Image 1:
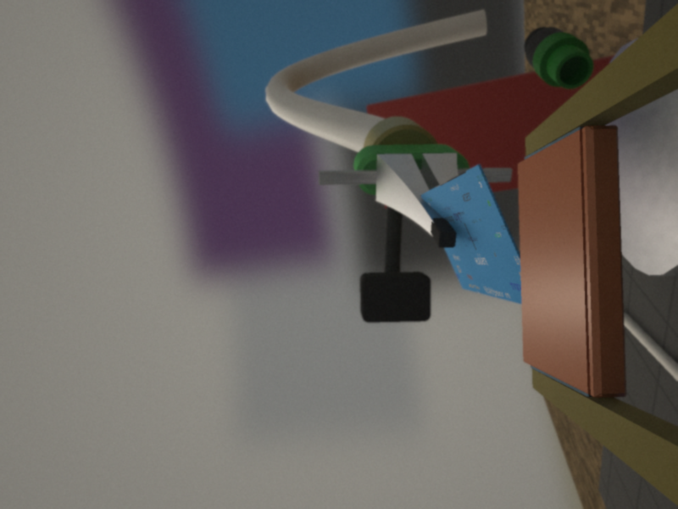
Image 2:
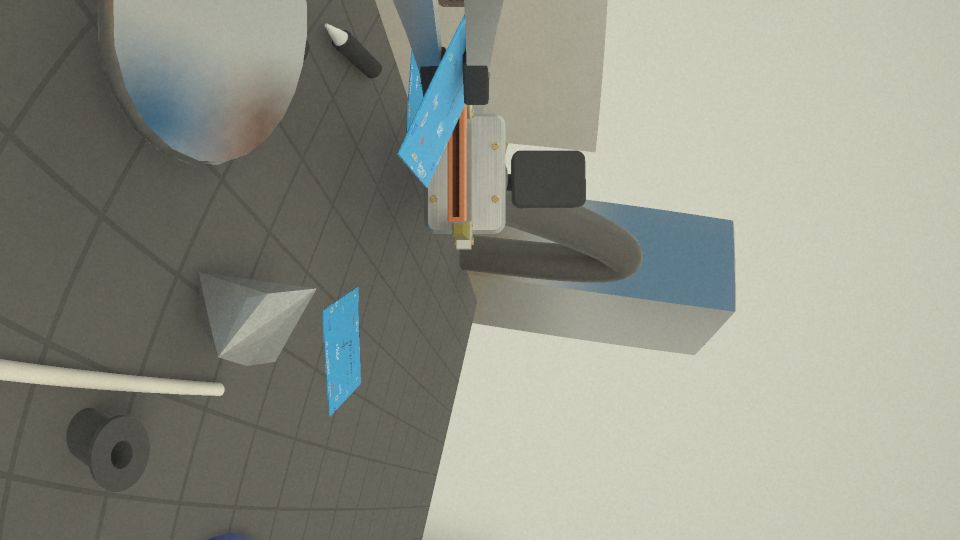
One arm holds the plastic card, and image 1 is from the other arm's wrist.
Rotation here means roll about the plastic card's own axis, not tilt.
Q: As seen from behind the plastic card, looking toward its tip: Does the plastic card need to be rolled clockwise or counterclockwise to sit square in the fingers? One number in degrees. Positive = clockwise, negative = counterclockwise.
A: -23.6
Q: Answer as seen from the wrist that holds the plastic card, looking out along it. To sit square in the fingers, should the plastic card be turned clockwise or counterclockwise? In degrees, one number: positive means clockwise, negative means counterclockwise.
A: -23.6
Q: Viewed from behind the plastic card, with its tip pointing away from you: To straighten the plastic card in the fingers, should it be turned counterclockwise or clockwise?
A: counterclockwise
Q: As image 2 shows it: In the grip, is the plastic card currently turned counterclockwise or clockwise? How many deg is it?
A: clockwise, 23.6 degrees
